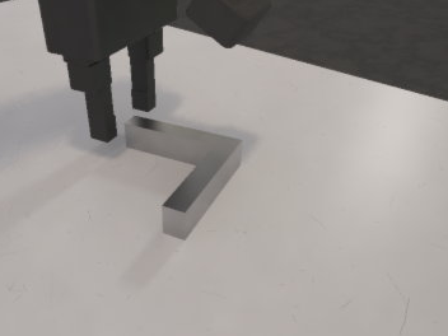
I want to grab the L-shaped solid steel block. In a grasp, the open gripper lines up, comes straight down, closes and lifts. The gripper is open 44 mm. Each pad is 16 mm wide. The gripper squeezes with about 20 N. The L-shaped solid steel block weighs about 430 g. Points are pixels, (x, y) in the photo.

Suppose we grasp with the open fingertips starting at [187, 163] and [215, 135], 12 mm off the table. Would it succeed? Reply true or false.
true
